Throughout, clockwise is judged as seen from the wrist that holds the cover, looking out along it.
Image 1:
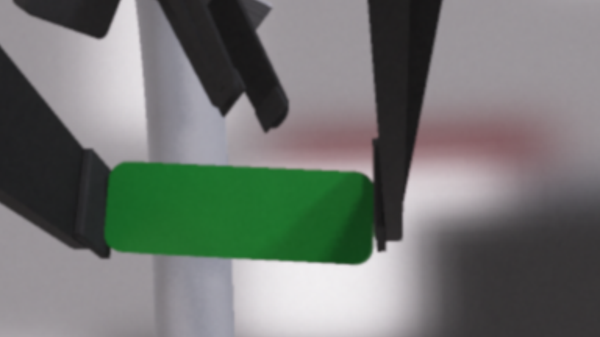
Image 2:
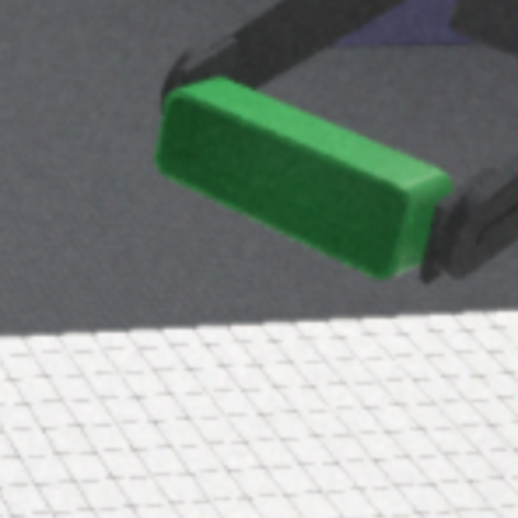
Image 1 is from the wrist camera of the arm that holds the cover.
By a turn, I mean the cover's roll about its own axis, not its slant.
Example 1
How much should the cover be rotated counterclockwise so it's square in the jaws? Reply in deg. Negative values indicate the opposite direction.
5
